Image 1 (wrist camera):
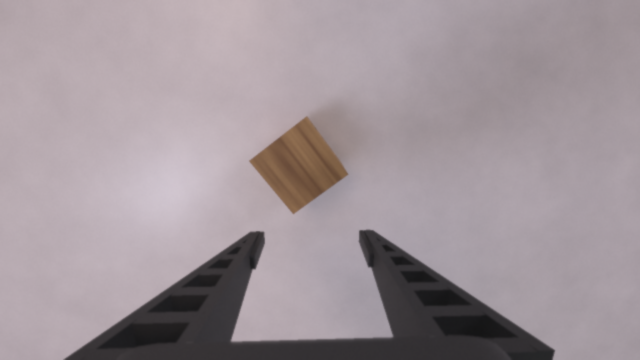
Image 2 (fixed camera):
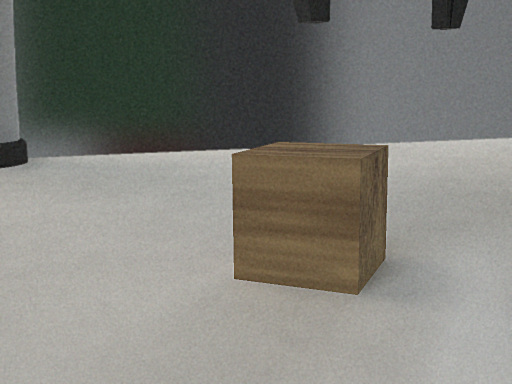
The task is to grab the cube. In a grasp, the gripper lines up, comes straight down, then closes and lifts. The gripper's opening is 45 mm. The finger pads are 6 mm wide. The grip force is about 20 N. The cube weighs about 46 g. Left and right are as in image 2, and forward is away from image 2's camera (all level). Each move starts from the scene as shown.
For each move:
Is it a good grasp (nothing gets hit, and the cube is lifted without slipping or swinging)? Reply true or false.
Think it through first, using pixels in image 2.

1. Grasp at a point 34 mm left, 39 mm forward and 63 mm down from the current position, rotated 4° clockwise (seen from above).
Open fingertips: (214, 213) and (319, 201)
Their height above the table: 18 mm
Way in: clear.
The fingers overlap it by 24 mm from their tips.
They meet a corner or a slope.
That's too steep for friction to hold.
Answer: false

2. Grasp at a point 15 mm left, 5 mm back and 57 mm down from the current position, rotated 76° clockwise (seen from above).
Open fingertips: (282, 204) and (398, 225)
Their height above the table: 25 mm
Way in: a finger hits the cube at (283, 152).
Answer: false
